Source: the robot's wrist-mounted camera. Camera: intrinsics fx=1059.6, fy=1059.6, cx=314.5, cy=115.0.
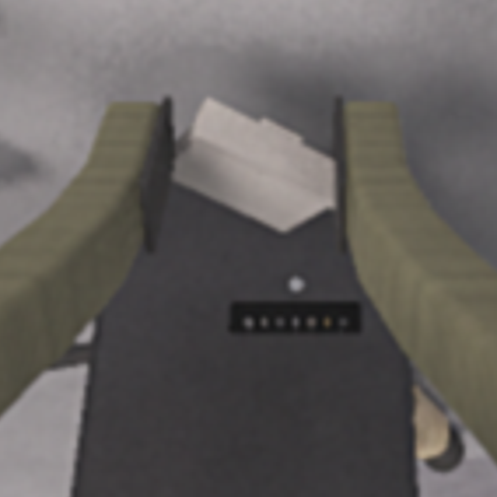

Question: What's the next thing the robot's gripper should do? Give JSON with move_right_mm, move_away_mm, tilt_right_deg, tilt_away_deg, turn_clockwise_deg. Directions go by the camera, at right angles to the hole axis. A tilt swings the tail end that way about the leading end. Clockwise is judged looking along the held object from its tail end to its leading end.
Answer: {"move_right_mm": 8.6, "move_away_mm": -9.2, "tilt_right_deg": -23, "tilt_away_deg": 19, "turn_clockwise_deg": -15}

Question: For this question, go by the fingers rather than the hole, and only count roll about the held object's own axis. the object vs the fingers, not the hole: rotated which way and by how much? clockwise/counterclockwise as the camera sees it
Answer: clockwise, 18.3°
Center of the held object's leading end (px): x=228, y=188
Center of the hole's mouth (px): x=295, y=317
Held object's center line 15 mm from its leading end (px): x=268, y=158
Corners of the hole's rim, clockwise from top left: x=229, y=301, x=362, y=301, x=363, y=333, x=227, y=333
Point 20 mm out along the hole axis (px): x=293, y=254
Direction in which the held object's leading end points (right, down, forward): [-0.42, 0.32, 0.85]
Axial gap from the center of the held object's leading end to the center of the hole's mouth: 24.4 mm
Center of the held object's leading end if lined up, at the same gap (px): x=293, y=238
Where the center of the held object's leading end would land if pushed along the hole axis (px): x=238, y=270
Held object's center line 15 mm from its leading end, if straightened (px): x=221, y=126
